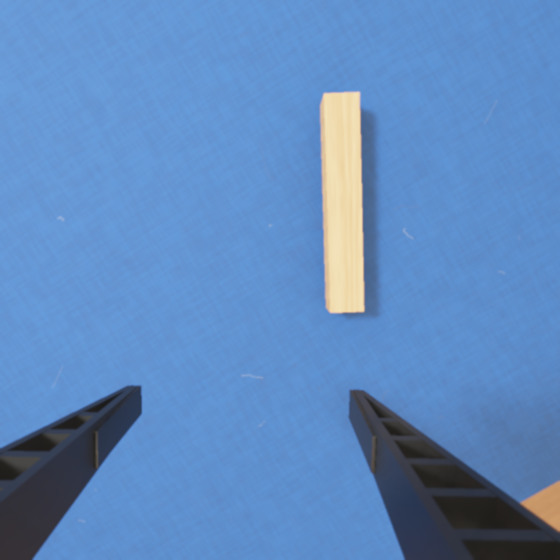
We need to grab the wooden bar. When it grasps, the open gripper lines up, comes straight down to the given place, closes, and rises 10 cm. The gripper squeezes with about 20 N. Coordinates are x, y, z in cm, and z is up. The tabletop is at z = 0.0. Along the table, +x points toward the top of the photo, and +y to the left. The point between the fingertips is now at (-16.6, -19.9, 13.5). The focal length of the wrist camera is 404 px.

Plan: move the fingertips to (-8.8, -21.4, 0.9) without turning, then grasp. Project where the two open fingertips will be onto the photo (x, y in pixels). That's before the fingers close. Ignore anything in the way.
(228, 204) and (339, 206)

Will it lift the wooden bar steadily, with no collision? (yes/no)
no

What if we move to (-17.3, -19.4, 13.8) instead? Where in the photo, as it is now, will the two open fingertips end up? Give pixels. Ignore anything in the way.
(124, 423) and (336, 427)

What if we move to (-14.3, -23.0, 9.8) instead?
(241, 313) and (406, 316)

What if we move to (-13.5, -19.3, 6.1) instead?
(176, 287) and (313, 289)

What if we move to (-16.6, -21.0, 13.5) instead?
(173, 399) and (380, 403)
